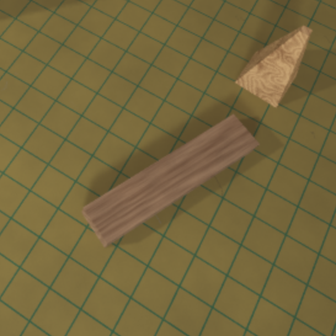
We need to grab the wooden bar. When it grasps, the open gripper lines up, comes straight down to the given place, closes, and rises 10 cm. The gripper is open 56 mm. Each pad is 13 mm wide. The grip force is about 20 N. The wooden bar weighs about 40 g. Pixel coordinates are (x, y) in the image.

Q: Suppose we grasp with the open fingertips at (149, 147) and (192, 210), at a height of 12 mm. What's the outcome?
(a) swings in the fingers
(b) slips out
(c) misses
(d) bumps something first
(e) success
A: e
